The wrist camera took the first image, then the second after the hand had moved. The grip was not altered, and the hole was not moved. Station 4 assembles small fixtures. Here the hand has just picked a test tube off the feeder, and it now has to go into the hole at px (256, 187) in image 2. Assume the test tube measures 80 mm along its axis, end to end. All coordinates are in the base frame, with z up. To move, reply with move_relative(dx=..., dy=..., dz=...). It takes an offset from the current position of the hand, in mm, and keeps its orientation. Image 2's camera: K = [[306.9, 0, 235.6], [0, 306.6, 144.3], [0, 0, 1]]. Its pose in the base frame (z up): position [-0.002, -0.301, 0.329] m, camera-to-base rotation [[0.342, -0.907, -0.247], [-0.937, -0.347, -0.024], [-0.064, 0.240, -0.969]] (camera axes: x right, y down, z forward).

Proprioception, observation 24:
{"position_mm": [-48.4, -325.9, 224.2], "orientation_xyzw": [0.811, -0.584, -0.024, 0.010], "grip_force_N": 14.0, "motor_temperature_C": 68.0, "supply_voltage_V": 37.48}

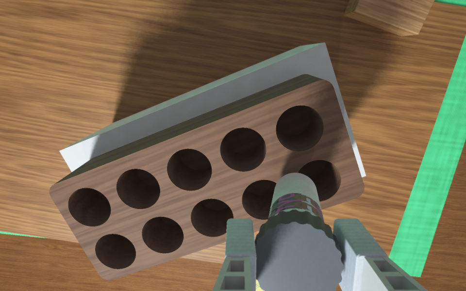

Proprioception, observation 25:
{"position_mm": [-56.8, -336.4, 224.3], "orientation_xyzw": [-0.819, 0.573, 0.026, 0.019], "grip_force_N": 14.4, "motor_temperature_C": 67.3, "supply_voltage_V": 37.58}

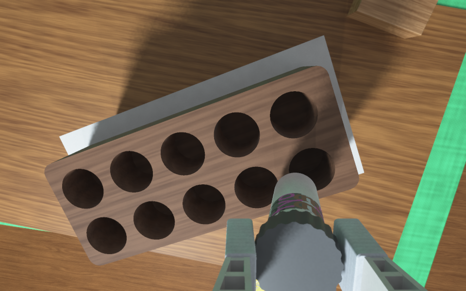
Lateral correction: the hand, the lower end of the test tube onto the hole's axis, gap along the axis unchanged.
move_relative(dx=-8.6, dy=21.1, dz=0.0)
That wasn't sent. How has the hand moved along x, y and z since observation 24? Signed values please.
[-8.4, -10.5, 0.1]
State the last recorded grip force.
14.4 N
